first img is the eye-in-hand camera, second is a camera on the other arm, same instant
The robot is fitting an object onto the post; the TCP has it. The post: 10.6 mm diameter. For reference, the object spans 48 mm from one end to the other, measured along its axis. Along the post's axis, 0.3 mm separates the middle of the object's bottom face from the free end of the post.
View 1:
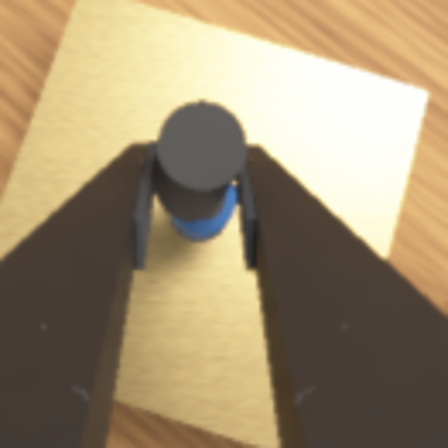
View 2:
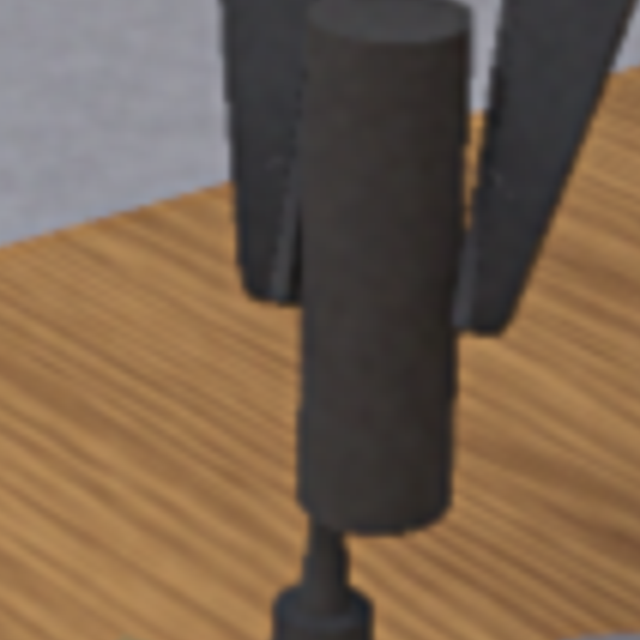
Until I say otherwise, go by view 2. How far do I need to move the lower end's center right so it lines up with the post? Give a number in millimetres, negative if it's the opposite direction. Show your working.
Lower end at (373, 500), post at (329, 502)
Gap along the axis ≈ 0.3 mm
Pushed straight on, it lands at (373, 503)
Its miss has a component of 44.4 px right
Scale that way ≈ 10.86 px/mm
Offset = 44.4 / 10.86 = 4.1 mm
=> -4.1
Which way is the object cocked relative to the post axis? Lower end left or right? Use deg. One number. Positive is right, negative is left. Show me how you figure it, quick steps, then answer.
Lower end at (373, 500)
30 mm back along its center line: (384, 201)
If it were straight, that would be at (391, 200)
The difference has a component of 7.3 px left
At about 11.33 px/mm, that's 7.3 / 11.33 = 0.6 mm
Its rear end leans asin(0.6 / 30) = 1° that way, so its lower end points right
=> 1
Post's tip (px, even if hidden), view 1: (208, 183)
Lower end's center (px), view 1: (189, 187)
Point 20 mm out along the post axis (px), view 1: (213, 169)
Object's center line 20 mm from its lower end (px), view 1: (194, 172)
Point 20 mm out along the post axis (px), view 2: (339, 305)
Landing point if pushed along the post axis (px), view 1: (189, 187)
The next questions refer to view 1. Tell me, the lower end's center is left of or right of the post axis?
Left
